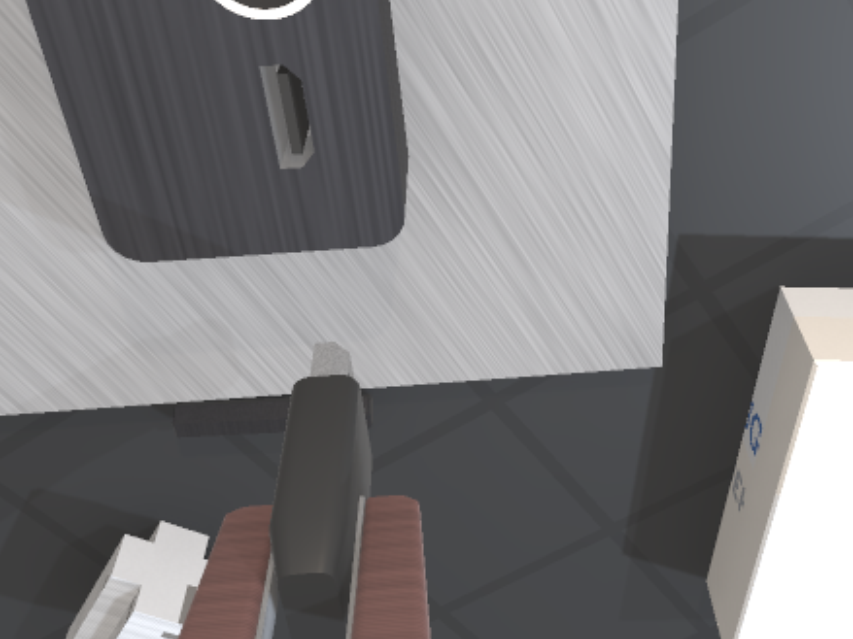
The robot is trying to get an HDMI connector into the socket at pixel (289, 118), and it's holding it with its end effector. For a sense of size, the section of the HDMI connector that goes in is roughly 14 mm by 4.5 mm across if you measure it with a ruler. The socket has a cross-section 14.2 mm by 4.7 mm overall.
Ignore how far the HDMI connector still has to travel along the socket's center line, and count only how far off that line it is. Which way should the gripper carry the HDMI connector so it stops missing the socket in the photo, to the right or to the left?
It should carry it to the left.
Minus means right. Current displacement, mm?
-13 mm
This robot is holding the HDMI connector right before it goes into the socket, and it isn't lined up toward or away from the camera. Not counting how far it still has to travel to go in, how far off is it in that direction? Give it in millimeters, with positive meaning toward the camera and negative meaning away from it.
-35 mm
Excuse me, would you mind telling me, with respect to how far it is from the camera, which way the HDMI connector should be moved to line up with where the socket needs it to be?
Nearer the camera
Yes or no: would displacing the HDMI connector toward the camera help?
Yes
